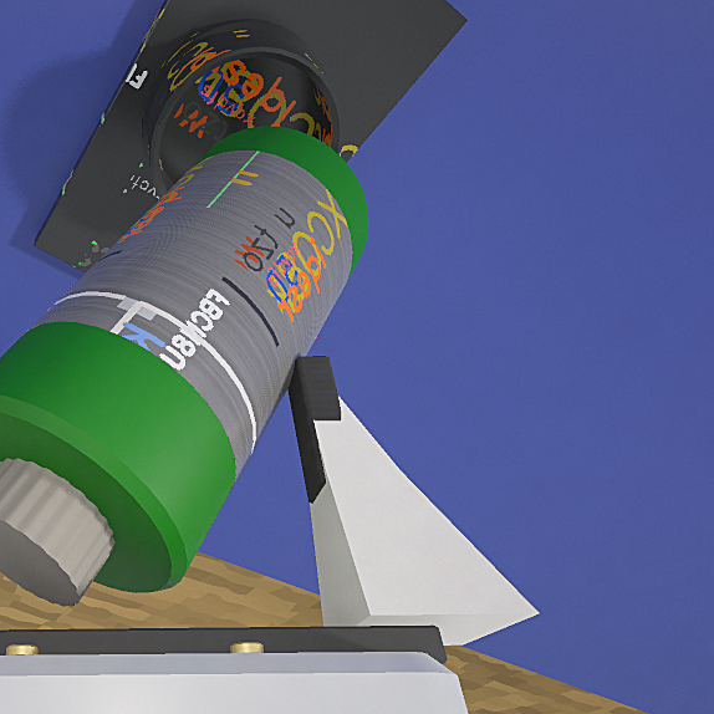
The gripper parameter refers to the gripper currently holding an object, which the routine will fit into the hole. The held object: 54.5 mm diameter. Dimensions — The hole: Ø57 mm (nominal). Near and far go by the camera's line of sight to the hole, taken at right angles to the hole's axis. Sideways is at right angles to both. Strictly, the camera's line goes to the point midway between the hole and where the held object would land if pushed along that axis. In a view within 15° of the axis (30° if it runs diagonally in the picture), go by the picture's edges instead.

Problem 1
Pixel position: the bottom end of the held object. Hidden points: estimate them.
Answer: (274, 218)
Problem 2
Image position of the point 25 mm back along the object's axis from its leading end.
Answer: (240, 262)
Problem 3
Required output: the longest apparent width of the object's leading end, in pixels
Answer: 172
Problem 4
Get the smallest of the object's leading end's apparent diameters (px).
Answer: 153
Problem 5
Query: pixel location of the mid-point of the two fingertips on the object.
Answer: (129, 373)
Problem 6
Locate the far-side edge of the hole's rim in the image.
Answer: (273, 224)
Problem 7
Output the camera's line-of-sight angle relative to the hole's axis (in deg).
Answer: 23.4
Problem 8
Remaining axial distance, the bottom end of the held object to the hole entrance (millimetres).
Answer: 35 mm
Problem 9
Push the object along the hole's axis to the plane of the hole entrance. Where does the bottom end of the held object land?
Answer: (254, 169)
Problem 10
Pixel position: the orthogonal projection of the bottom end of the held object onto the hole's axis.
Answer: (264, 202)
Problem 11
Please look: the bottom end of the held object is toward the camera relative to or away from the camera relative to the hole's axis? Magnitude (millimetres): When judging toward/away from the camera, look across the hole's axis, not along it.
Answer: 6 mm away
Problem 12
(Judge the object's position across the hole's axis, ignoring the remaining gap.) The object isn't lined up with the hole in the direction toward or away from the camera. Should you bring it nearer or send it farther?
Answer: Nearer
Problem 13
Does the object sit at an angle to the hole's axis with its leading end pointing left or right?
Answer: Right
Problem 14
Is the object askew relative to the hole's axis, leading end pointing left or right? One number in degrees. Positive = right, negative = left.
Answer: 29.7
